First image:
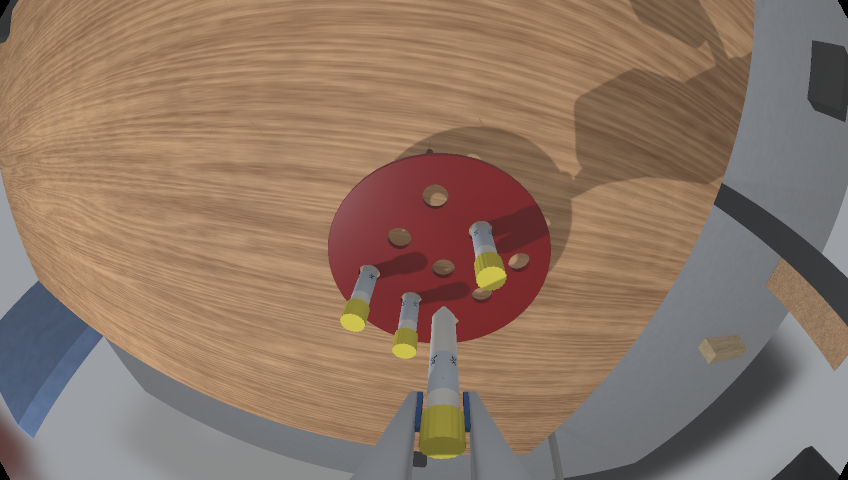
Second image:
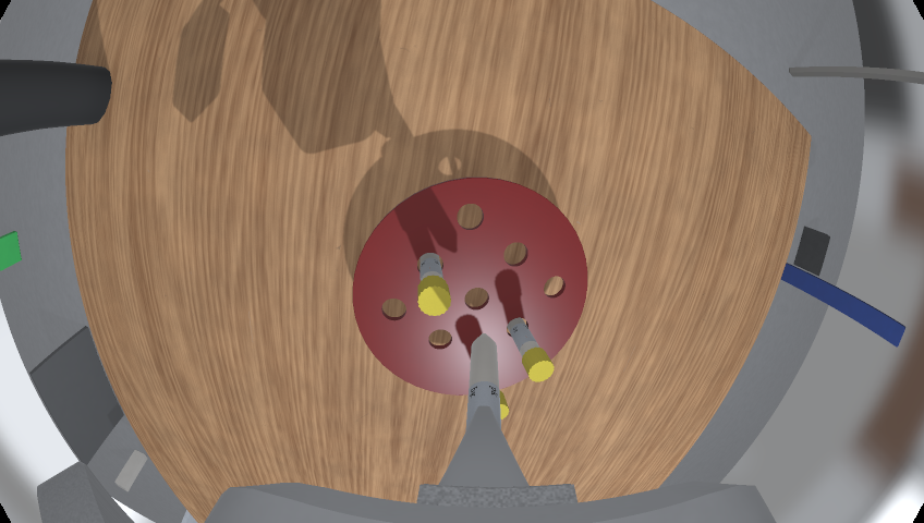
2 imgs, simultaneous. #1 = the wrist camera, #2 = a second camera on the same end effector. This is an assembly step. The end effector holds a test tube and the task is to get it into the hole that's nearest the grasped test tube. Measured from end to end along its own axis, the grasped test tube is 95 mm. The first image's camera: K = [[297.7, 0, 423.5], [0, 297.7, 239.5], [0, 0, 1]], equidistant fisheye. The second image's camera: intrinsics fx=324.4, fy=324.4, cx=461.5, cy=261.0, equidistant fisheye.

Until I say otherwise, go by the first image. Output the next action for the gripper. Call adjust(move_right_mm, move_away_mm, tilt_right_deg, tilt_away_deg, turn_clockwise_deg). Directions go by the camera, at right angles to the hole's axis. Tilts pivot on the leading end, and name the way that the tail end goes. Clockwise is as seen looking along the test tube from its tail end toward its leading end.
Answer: adjust(-0.2, 4.2, 0, 11, 0)
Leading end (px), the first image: (443,308)
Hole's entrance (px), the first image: (443,269)
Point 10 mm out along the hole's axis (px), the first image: (443,277)
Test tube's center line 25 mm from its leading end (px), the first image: (443,333)
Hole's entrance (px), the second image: (476,299)
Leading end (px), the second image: (484,335)
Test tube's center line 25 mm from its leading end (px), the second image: (484,362)
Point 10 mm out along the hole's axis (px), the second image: (479,305)
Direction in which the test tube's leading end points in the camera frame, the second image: [0.06, -0.32, 0.94]
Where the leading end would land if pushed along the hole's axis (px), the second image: (470,299)
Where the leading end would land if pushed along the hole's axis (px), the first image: (443,264)

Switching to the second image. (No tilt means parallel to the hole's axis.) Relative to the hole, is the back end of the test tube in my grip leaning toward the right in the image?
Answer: No

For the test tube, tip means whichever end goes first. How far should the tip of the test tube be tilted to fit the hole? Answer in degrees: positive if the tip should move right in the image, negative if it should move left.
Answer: -10°

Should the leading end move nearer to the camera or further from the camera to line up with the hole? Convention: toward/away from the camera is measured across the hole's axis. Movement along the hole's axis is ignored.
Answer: Further
